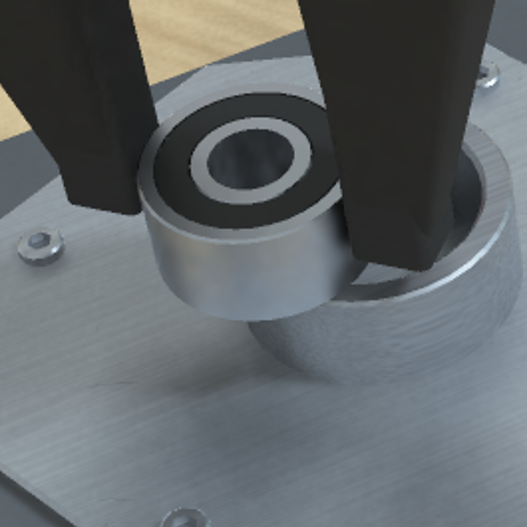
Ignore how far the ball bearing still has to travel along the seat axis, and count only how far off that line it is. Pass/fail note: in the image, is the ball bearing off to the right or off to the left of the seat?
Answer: Off to the left
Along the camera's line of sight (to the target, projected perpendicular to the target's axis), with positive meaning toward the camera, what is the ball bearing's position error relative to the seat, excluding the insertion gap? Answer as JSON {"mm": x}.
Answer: {"mm": 3.4}
